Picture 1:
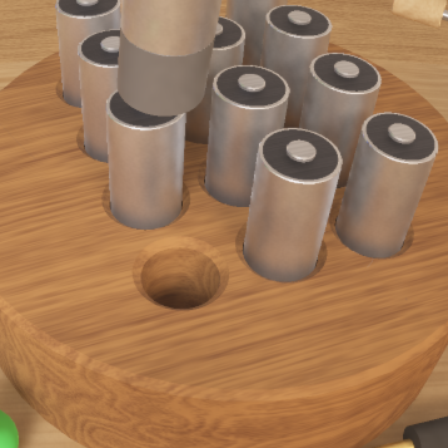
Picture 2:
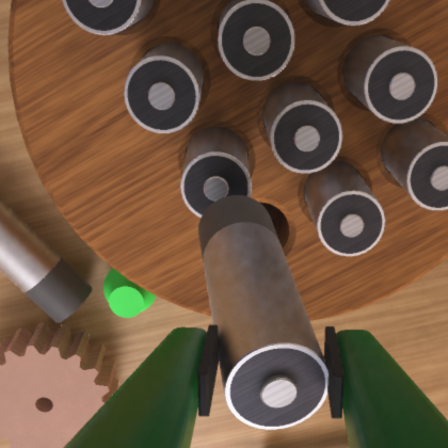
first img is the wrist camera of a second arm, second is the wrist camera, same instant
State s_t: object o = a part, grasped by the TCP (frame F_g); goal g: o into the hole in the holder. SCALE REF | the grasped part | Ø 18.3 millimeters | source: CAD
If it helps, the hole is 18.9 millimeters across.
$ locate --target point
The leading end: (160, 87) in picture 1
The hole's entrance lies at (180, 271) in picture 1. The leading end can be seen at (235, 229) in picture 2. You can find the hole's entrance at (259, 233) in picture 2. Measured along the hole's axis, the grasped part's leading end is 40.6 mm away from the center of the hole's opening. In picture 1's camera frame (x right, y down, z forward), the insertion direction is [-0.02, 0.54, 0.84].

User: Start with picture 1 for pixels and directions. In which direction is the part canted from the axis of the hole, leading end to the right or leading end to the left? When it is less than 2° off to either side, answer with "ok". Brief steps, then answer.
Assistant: Leading end at (160, 87)
20 mm back along its center line: (170, 11)
If it were straight, that would be at (162, 4)
The difference has a component of 8.4 px to the right
At about 5.29 px/mm, that's 8.4 / 5.29 = 1.6 mm
Its back end leans asin(1.6 / 20) = 5° that way, so its leading end points to the left
=> left

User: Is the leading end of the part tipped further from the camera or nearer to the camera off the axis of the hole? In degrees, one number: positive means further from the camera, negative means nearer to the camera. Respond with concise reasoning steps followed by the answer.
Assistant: Leading end at (160, 87)
20 mm back along its center line: (170, 11)
If it were straight, that would be at (162, 4)
The difference has a component of 5.7 px nearer to the camera
At about 2.48 px/mm, that's 5.7 / 2.48 = 2.3 mm
Its back end leans asin(2.3 / 20) = 7° that way, so its leading end points further from the camera
=> 7

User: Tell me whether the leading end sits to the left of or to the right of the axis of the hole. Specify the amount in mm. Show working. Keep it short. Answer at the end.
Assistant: Leading end at (160, 87), hole at (180, 271)
Gap along the axis ≈ 40.6 mm
Pushed straight in, it lands at (158, 221)
Its miss has a component of 23.7 px to the left
Scale that way ≈ 4.15 px/mm
Offset = 23.7 / 4.15 = 5.7 mm
=> left, 5.7 mm

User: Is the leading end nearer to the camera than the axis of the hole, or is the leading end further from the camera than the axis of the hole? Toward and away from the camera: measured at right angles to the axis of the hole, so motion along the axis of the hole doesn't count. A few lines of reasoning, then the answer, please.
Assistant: Picture 1: leading end at (160, 87), hole at (180, 271)
Picture 2: leading end at (235, 229), hole at (259, 233)
Let g be the gap along the axis, d the offset away from picture 1's camera, and s the offset to the right in picture 1
s ≈ -5.7 mm
In picture 1 it looks 38.5 mm out along the axis: 0.64 g + 0.76 d + 0.02 s = 38.5
In picture 2 it looks -1.9 mm out along the axis: 0.33 g - 0.94 d = -1.9
Solving: g = 40.9 mm, d = 16.4 mm
=> further
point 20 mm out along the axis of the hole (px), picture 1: (184, 211)
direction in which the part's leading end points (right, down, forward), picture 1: [-0.10, 0.44, 0.89]
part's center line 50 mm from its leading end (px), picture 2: (265, 340)
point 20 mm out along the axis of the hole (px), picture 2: (262, 256)
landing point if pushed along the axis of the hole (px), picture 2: (232, 185)
